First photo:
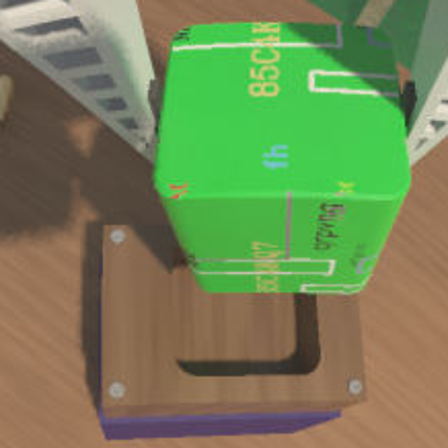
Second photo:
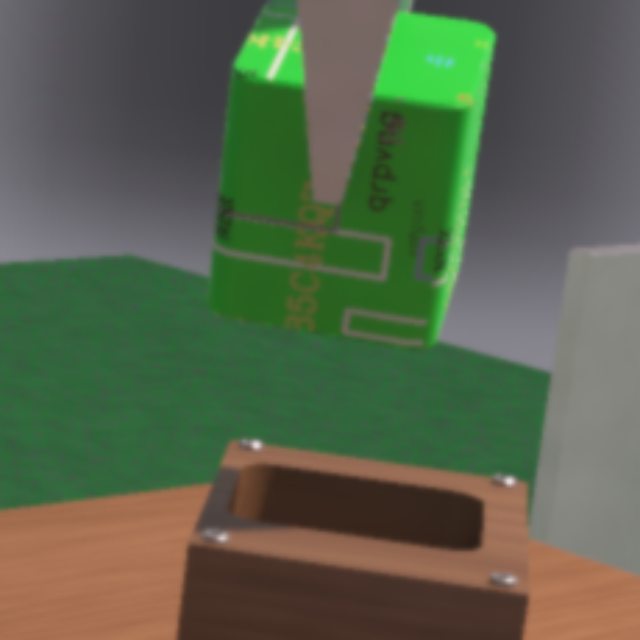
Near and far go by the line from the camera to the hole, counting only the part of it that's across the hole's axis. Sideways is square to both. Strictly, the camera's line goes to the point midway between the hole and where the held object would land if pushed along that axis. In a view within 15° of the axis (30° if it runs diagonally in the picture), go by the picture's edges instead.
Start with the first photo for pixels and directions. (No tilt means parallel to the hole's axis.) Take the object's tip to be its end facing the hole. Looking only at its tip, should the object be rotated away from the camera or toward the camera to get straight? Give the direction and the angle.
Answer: Toward the camera, 9°
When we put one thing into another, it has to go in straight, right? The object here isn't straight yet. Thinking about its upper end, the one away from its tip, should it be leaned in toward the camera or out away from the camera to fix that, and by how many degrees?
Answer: Out away from the camera, 9 degrees.
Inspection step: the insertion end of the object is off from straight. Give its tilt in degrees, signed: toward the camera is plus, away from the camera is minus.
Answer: -9°
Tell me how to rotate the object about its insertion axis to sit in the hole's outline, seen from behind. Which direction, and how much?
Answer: Counterclockwise, 4 degrees
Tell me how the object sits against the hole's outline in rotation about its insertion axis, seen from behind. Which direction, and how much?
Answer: Clockwise, 4 degrees
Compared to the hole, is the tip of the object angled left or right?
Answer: Right.
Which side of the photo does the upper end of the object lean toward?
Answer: The left.
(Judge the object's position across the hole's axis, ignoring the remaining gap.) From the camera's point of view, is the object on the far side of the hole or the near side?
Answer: The far side
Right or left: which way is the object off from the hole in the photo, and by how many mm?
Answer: Left, 6.6 mm
